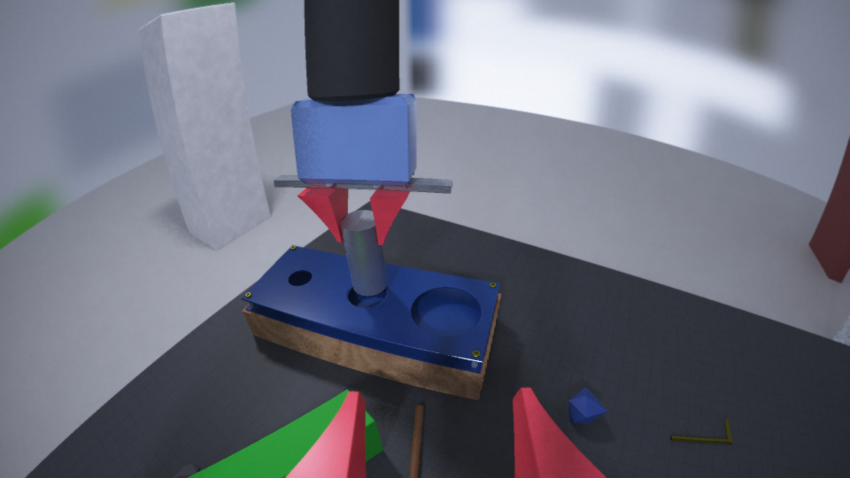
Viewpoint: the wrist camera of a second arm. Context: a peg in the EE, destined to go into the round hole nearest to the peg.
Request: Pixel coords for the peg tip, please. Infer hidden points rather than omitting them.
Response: [369, 283]

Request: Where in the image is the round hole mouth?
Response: [366, 293]

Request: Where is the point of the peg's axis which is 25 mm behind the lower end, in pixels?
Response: [366, 260]

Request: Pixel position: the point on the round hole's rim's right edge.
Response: [386, 290]

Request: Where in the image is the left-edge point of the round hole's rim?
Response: [347, 296]

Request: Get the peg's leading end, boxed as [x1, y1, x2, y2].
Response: [352, 272, 387, 295]

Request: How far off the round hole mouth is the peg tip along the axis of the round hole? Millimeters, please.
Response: 8 mm

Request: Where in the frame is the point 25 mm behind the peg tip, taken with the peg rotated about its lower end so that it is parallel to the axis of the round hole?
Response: [366, 259]

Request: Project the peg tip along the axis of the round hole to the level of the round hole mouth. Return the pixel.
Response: [370, 290]
